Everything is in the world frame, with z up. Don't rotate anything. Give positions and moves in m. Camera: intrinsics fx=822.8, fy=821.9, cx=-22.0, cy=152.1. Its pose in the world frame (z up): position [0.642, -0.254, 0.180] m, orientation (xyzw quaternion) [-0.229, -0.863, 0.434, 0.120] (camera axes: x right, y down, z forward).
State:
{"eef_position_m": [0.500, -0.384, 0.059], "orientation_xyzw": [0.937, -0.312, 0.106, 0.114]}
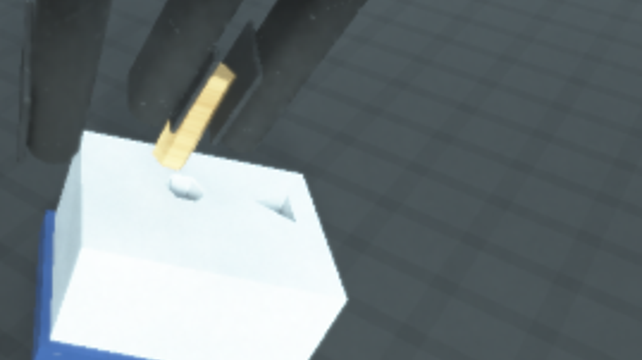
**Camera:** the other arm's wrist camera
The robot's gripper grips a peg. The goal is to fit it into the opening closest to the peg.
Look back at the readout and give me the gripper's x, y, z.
[0.500, -0.384, 0.059]

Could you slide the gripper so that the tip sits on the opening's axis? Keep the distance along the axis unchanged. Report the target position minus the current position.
[0.000, 0.008, -0.001]
